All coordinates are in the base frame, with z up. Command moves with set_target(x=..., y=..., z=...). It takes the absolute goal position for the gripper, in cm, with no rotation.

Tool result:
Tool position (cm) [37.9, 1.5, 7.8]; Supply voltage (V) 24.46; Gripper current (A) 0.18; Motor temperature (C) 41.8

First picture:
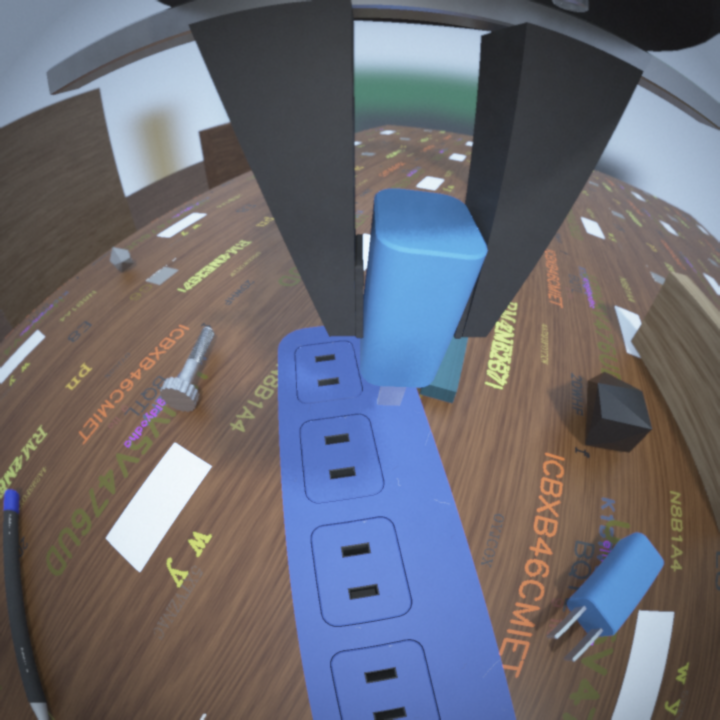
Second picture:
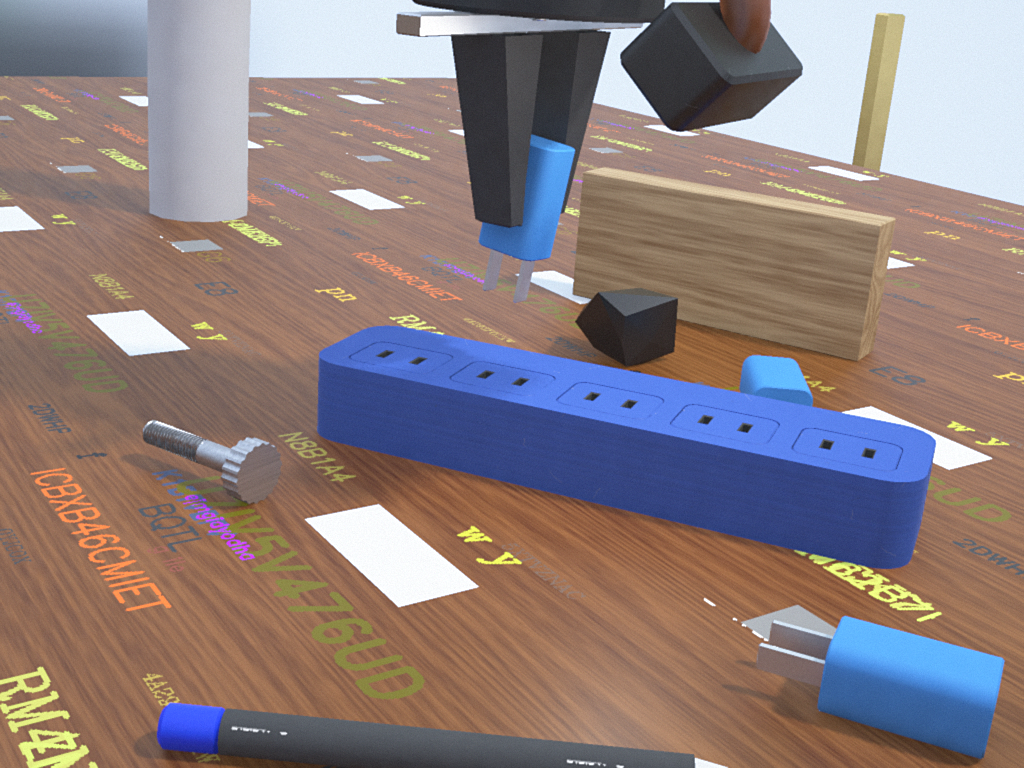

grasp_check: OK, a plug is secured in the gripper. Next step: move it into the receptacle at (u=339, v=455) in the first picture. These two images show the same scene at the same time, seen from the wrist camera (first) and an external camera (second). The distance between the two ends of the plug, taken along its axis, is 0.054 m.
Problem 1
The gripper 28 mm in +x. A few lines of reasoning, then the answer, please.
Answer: Now at [37.9, 1.5, 7.8]
Move by [2.8, 0.0, 0.0]
x: 37.9 + 2.8 = 40.7
y: 1.5 + 0.0 = 1.5
z: 7.8 + 0.0 = 7.8
Answer: set_target(x=40.7, y=1.5, z=7.8)
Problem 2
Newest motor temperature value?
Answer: 41.8 C
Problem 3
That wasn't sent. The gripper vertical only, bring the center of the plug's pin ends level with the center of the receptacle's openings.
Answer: set_target(x=37.9, y=1.5, z=5.5)
